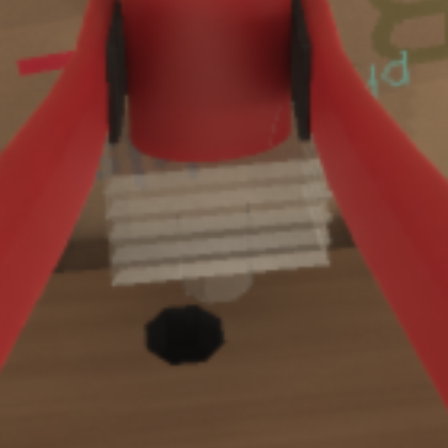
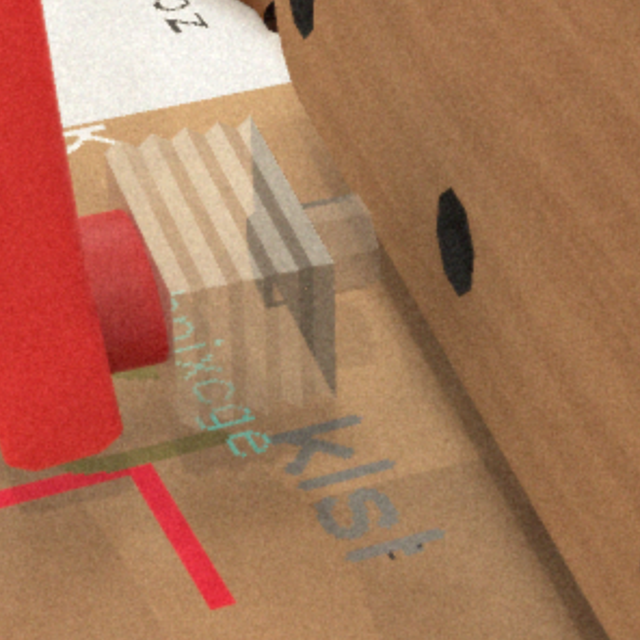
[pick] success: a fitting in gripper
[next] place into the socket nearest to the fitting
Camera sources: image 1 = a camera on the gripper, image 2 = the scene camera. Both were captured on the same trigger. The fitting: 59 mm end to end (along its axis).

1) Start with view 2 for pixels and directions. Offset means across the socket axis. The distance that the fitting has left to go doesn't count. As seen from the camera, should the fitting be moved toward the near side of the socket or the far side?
near
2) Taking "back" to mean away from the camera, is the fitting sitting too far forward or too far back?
too far back
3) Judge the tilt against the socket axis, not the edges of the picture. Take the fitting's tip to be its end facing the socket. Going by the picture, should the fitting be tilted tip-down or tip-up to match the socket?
tip-down
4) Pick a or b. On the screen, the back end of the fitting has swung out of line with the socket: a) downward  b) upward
a
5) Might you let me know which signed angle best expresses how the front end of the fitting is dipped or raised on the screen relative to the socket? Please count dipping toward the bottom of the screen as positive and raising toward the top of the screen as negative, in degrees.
-3°
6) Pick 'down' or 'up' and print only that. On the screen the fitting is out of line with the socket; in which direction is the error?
up
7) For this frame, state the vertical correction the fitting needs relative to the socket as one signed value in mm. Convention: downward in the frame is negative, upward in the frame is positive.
-1.4 mm
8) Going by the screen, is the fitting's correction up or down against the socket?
The correction is down on the screen.
